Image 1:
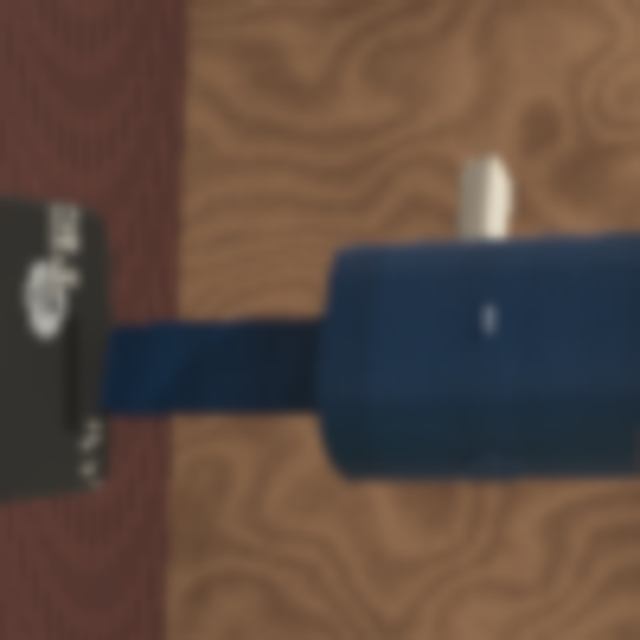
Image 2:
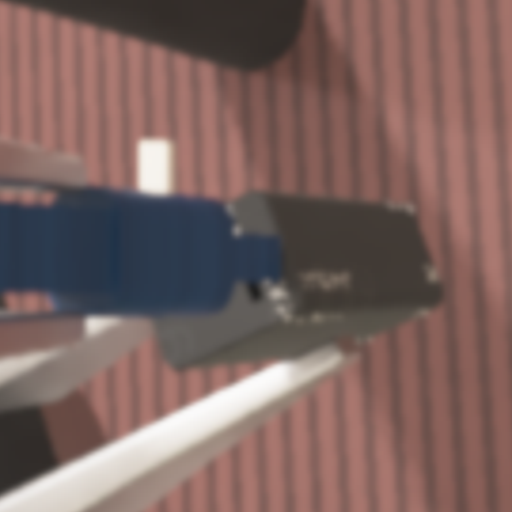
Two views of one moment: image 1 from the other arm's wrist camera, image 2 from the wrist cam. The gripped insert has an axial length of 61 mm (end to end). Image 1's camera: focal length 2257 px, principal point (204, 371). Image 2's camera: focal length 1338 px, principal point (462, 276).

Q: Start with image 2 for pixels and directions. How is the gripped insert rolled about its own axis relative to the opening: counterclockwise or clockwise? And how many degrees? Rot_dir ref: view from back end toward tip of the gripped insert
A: 23 deg clockwise
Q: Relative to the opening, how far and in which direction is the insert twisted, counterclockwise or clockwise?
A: It's twisted 23° clockwise.
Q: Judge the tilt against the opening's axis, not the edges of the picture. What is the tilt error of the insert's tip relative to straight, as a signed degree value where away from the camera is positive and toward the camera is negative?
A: -2°
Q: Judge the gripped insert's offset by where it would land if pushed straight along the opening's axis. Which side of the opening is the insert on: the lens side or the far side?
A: the lens side
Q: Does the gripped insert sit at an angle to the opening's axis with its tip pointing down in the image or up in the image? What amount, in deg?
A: 1 deg down
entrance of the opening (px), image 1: (72, 374)
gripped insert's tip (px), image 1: (107, 370)
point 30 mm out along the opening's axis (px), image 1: (527, 374)
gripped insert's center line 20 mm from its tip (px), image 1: (392, 362)
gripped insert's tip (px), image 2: (277, 259)
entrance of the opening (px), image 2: (249, 276)
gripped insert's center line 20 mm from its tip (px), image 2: (184, 255)
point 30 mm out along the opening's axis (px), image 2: (105, 277)
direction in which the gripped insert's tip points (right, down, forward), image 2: [0.45, 0.01, 0.89]
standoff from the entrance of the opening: 0 mm
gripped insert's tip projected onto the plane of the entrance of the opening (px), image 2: (278, 259)
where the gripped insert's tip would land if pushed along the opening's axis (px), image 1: (104, 370)
